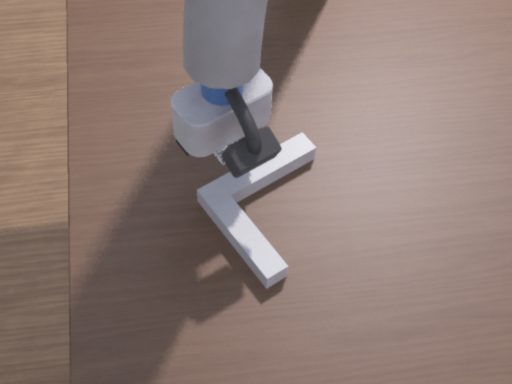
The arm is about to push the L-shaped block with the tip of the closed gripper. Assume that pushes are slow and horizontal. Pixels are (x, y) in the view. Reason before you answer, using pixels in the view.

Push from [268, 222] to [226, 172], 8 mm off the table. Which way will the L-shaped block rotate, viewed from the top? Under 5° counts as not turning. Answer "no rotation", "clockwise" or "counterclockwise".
Center of mass: [253, 201]
Looking along the push, its line passes 1 mm left of the center of mass.
That leaves almost no lever to turn it.
Answer: no rotation
